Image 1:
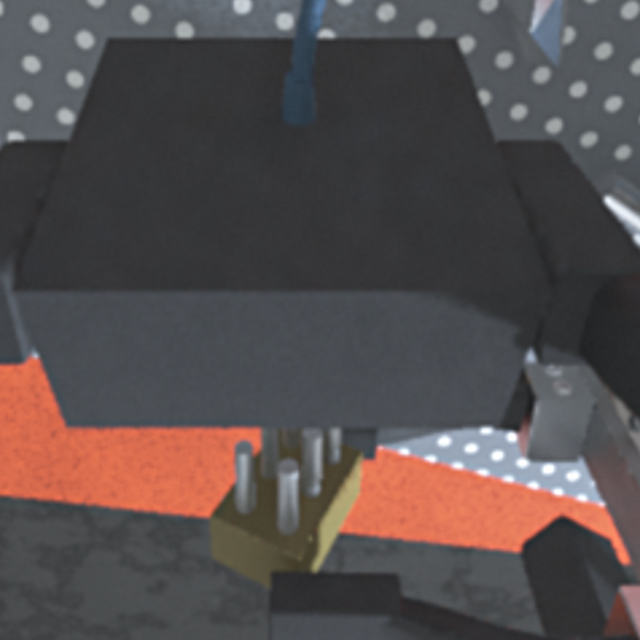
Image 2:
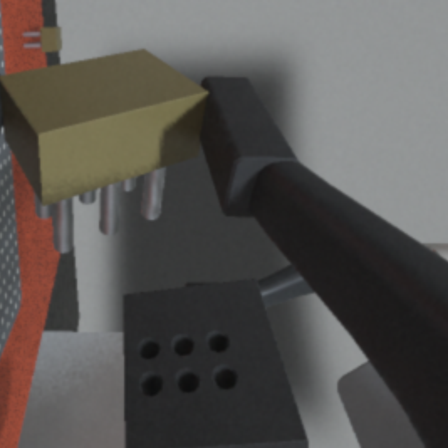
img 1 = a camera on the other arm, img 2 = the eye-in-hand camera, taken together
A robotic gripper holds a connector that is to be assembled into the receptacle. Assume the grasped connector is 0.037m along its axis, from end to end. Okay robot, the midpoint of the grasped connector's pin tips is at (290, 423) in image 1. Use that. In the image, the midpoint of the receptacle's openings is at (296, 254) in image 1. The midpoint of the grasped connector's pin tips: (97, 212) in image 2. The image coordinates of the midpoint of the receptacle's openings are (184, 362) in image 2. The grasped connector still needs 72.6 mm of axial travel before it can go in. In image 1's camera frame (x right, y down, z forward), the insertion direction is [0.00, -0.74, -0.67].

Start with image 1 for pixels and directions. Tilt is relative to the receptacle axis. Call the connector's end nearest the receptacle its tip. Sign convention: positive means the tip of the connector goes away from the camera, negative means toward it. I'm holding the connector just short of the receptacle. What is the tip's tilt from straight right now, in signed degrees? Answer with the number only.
14
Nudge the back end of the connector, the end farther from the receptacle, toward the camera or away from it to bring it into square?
Away from it
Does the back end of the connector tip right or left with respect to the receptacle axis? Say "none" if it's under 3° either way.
none
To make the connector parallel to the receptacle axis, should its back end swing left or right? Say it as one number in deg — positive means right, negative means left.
0
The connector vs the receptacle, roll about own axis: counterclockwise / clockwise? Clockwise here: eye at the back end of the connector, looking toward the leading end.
Counterclockwise
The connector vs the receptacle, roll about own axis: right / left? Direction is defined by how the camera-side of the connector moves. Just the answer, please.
Left
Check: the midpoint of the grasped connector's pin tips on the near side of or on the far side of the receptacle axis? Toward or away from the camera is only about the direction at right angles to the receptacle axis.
Far side
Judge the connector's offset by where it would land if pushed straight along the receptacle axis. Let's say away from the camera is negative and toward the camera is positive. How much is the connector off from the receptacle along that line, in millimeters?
-13.0 mm
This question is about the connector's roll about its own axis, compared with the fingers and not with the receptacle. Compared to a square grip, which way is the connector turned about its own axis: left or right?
Left
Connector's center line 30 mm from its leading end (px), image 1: (289, 507)
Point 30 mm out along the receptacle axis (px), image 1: (293, 364)
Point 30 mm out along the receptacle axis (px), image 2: (172, 308)
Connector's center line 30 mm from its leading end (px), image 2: (100, 111)
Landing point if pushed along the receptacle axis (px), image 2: (146, 365)
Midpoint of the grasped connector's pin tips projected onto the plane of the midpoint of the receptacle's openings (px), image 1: (293, 200)
